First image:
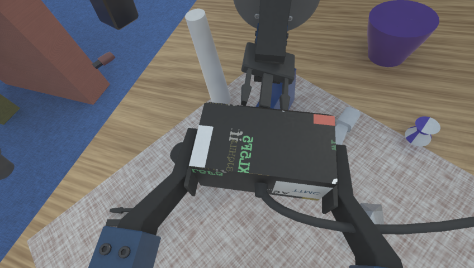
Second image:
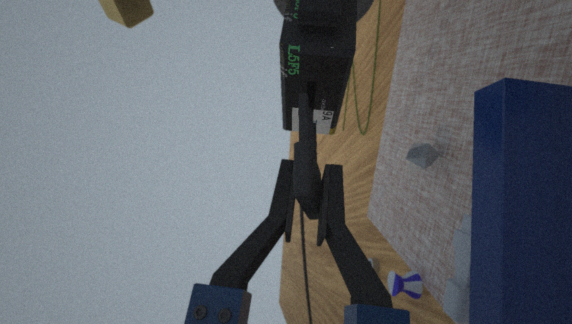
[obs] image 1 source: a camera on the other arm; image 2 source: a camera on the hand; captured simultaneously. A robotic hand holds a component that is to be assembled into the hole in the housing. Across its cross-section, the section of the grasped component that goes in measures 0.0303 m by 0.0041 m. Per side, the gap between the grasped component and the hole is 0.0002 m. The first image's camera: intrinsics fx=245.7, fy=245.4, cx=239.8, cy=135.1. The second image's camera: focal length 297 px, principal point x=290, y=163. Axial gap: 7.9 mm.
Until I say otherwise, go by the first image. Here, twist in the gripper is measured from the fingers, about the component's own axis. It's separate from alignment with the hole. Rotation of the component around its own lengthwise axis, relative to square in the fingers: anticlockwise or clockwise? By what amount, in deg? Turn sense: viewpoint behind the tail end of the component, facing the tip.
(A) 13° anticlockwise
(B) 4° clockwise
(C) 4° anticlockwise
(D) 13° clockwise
A
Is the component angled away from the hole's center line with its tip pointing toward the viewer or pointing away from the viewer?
toward
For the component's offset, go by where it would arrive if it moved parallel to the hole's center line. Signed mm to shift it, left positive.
-2.7 mm
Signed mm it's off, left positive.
2.7 mm
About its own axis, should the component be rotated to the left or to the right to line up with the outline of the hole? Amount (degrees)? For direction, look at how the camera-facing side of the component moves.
left, 13°
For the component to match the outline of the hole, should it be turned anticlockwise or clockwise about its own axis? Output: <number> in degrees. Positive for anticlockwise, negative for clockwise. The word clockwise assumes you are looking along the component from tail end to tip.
-13
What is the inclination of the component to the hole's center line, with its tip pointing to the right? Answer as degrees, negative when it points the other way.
0
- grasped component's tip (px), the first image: x=264, y=108
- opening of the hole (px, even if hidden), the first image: x=267, y=121
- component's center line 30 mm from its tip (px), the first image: x=268, y=72
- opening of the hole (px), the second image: x=310, y=101
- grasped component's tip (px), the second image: x=308, y=110
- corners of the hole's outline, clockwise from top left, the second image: x=307, y=80, x=317, y=81, x=312, y=119, x=304, y=118
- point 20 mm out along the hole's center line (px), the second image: x=306, y=134
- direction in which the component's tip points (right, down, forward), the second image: [0.02, -0.89, 0.45]
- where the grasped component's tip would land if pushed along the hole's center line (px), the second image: x=309, y=98
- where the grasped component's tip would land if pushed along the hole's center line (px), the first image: x=262, y=120
